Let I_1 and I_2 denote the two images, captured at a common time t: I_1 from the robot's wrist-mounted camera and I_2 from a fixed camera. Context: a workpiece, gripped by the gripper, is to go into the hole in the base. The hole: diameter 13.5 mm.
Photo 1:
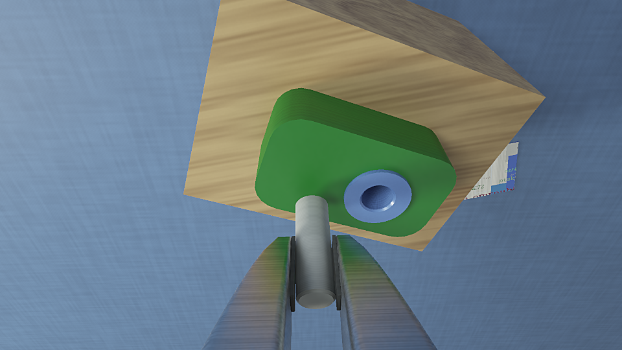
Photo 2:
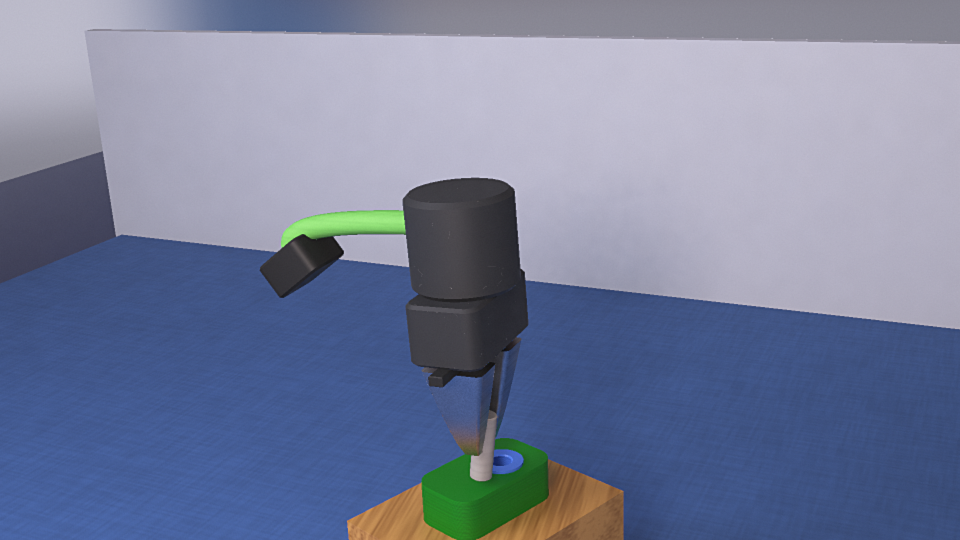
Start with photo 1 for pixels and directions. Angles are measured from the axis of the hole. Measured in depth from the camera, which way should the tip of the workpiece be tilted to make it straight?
Away from the camera
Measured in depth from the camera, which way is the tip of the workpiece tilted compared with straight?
Toward the camera
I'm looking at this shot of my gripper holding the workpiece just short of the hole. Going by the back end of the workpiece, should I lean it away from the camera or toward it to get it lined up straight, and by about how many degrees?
Toward the camera, 7°
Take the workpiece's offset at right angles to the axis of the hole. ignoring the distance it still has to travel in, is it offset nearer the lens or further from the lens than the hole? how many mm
nearer the lens, 4.4 mm
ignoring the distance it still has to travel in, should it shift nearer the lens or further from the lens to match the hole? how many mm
further from the lens, 4.4 mm
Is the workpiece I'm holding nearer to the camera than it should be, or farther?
It's nearer than it should be.
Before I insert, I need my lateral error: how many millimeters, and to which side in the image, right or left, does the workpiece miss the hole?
27.4 mm, left
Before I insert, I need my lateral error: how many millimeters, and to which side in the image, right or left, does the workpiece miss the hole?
27.4 mm, left
